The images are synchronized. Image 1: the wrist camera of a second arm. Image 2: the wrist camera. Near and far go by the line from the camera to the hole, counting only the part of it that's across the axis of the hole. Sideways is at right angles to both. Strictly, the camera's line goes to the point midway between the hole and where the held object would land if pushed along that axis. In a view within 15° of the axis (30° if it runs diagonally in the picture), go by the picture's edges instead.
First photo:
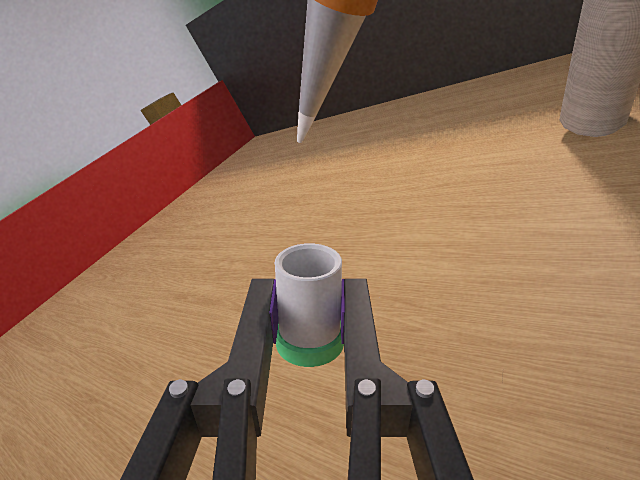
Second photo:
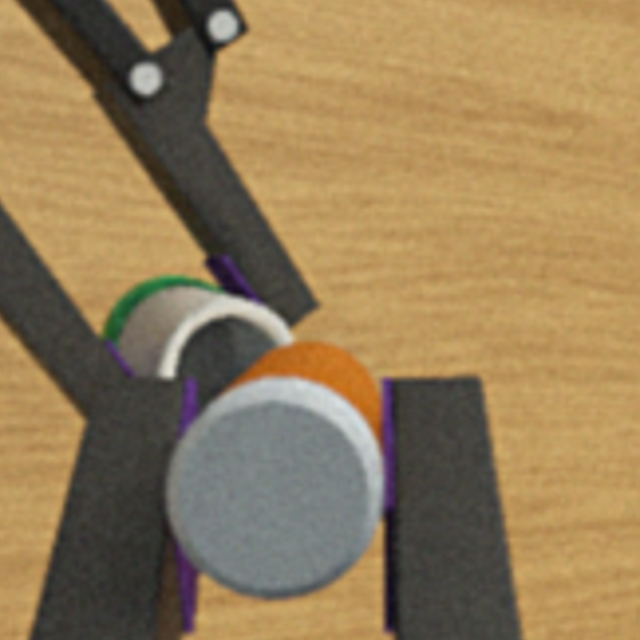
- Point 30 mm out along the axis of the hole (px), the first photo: (306, 173)
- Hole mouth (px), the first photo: (308, 260)
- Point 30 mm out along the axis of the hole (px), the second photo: (294, 397)
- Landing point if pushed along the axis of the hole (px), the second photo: (231, 353)
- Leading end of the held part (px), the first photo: (299, 141)
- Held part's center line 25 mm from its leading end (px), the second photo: (312, 403)

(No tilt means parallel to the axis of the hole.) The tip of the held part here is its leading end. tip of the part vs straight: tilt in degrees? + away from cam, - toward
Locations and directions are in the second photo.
+21°

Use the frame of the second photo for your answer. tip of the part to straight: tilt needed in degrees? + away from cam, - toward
-21°

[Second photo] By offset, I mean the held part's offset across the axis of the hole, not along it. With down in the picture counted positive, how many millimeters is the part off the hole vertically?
-2.6 mm

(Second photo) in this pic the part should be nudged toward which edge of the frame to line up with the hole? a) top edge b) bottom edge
b
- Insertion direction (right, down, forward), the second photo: [-0.35, -0.06, 0.93]
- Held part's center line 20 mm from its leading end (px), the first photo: (318, 73)
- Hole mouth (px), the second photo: (231, 371)
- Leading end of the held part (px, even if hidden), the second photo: (319, 386)
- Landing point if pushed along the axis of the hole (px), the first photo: (303, 264)

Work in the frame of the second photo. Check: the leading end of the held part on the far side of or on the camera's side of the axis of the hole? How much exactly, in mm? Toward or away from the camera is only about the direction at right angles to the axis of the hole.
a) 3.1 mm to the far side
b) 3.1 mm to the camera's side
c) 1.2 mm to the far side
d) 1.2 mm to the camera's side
d

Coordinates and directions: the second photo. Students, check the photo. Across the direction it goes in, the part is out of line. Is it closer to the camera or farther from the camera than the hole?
Closer

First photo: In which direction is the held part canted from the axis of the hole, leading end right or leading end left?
Left

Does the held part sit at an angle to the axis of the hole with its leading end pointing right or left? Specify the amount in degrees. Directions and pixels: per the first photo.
15 degrees left
